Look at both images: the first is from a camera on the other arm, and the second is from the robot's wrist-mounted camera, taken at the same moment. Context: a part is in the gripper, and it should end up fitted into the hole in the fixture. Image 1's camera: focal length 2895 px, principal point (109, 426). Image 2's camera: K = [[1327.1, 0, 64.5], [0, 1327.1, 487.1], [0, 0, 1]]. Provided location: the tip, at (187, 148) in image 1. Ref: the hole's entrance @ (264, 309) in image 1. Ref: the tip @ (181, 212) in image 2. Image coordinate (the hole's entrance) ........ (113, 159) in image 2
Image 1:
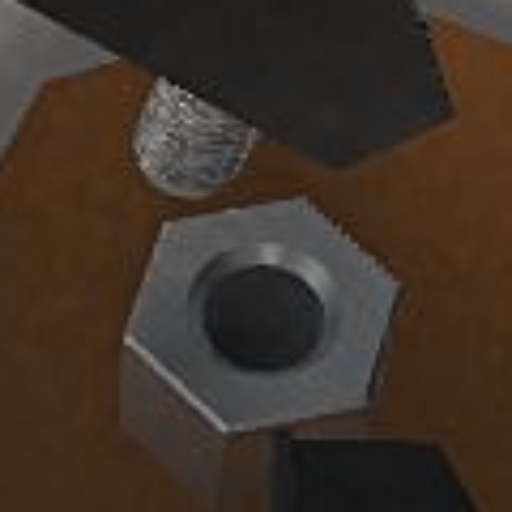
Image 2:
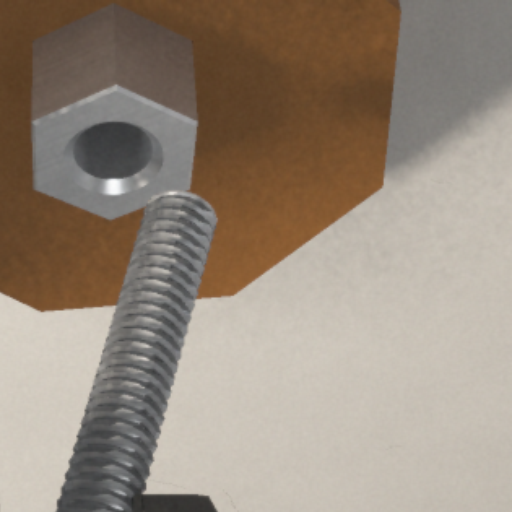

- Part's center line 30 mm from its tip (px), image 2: (113, 452)
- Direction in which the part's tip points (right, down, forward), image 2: [0.26, -0.86, 0.43]
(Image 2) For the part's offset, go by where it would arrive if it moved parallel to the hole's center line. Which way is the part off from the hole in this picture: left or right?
right
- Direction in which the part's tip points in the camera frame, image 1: [-0.15, 0.26, 0.96]
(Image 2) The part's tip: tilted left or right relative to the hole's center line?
Right
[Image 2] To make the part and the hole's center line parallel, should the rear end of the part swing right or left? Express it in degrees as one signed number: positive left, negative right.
-15
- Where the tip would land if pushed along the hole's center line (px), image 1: (180, 242)
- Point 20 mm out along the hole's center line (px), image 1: (284, 156)
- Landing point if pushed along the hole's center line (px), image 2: (176, 128)
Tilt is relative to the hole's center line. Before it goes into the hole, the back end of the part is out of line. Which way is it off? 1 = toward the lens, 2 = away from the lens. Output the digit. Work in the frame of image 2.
2
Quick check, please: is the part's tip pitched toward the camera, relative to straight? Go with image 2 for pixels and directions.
Yes
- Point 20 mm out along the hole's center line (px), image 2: (116, 296)
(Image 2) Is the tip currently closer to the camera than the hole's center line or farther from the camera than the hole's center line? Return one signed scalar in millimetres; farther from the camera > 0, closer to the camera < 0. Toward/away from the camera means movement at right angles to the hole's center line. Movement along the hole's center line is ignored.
-4
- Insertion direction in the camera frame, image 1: [-0.02, 0.48, 0.88]
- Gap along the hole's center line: 12 mm
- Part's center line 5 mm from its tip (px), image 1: (200, 122)
